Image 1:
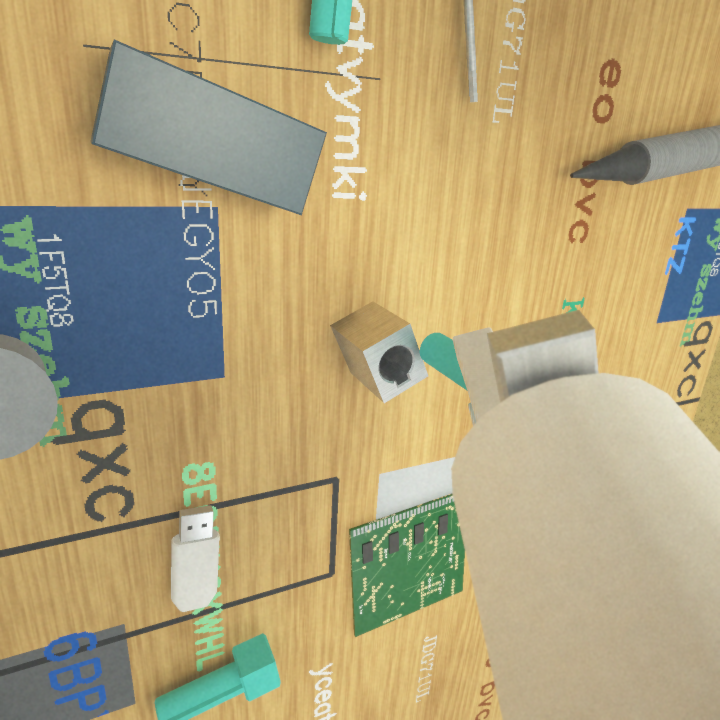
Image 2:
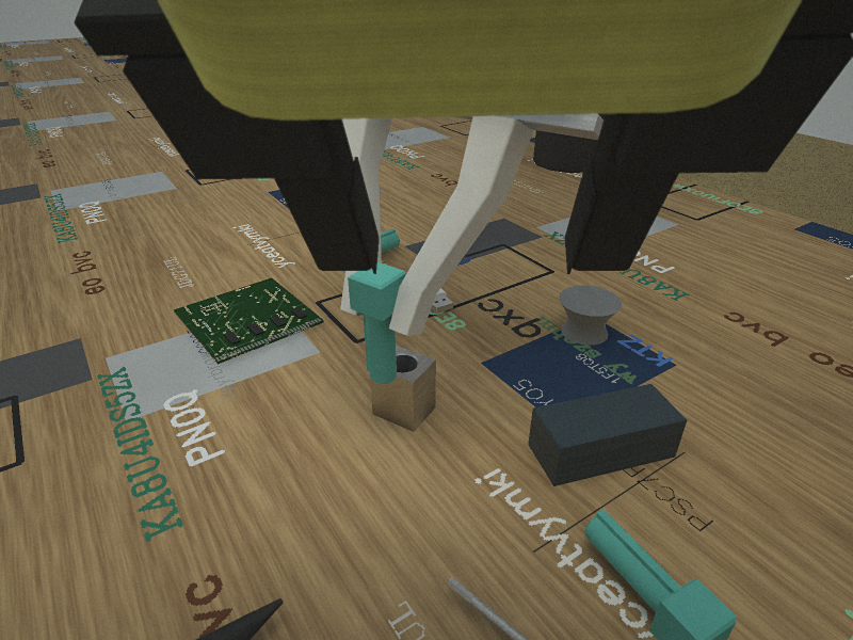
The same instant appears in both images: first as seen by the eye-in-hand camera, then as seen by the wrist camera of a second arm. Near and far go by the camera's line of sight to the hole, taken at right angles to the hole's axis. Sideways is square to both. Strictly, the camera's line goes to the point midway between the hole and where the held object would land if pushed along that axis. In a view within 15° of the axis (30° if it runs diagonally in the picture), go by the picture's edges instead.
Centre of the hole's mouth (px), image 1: [396, 364]
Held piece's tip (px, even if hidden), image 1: [432, 347]
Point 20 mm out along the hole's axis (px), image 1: [426, 386]
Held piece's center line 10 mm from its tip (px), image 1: [448, 357]
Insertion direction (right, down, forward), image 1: [-0.43, -0.36, 0.83]
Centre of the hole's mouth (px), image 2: [402, 362]
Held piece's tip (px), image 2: [383, 376]
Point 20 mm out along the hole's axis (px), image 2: [401, 325]
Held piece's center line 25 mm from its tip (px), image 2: [380, 328]
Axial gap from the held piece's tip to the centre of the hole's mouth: 1.4 mm
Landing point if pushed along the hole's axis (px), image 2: [383, 379]
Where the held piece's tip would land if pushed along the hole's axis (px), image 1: [430, 346]

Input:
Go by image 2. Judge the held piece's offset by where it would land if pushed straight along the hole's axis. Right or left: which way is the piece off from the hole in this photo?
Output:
It's off to the left.

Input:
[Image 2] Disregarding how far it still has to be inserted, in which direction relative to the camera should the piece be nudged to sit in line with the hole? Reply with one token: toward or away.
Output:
away

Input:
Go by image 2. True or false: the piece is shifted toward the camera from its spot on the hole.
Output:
True

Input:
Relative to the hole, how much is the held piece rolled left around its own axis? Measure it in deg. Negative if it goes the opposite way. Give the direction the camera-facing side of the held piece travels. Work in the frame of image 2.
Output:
3
